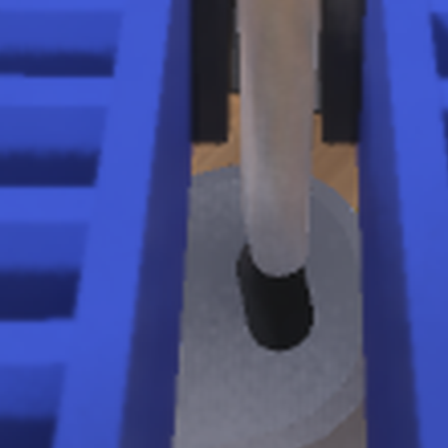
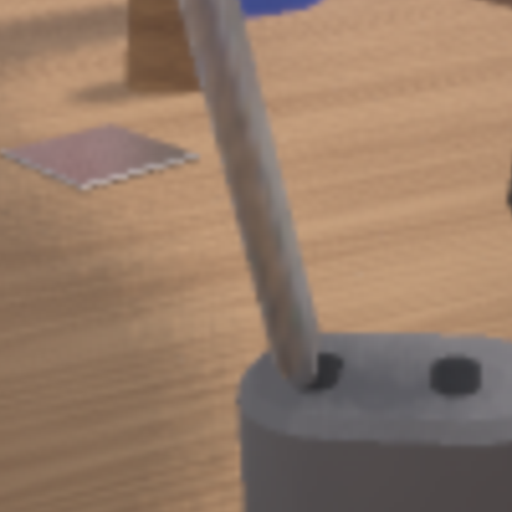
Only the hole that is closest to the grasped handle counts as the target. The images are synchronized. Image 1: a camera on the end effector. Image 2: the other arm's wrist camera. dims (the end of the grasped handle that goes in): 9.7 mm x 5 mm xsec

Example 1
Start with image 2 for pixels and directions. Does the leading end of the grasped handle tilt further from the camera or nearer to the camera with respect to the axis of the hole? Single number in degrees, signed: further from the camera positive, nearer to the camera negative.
+7

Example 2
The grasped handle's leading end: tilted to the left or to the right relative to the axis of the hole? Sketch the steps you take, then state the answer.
Leading end at (303, 374)
30 mm back along its center line: (247, 152)
If it were straight, that would be at (291, 134)
The difference has a component of 44.1 px to the left
At about 8.9 px/mm, that's 44.1 / 8.9 = 5.0 mm
Its tail end leans asin(5.0 / 30) = 10° that way, so its leading end points to the right
So: right

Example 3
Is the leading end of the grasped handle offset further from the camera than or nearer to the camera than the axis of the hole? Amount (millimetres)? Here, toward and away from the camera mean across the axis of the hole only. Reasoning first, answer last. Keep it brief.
Image 2: leading end at (303, 374), hole at (316, 371)
Image 1: leading end at (273, 243), hole at (274, 291)
Let g be the gap along the axis, d the offset away from image 2's camera, and s the offset to the right in image 2
s ≈ -1.5 mm
In image 2 it looks -0.3 mm out along the axis: 0.9 g + 0.44 d = -0.3
In image 1 it looks 3.8 mm out along the axis: 0.23 g - 0.97 d + 0.08 s = 3.8
Solving: g = 1.5 mm, d = -3.7 mm
So: 3.7 mm nearer

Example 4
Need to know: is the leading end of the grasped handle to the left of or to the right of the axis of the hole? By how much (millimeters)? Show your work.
Leading end at (303, 374), hole at (316, 371)
Gap along the axis ≈ 1.5 mm
Pushed straight in, it lands at (304, 385)
Its miss has a component of 12.4 px to the left
Scale that way ≈ 8.24 px/mm
Offset = 12.4 / 8.24 = 1.5 mm
So: 1.5 mm left
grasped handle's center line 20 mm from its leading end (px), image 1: (275, 144)
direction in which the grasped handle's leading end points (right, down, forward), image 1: [-0.07, 0.60, 0.80]
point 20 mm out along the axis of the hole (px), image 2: (309, 218)
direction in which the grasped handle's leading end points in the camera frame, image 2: [0.24, 0.89, 0.39]
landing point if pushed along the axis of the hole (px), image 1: (275, 247)

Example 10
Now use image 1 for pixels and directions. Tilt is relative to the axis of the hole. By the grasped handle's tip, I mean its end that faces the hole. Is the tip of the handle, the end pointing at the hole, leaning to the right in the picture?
No
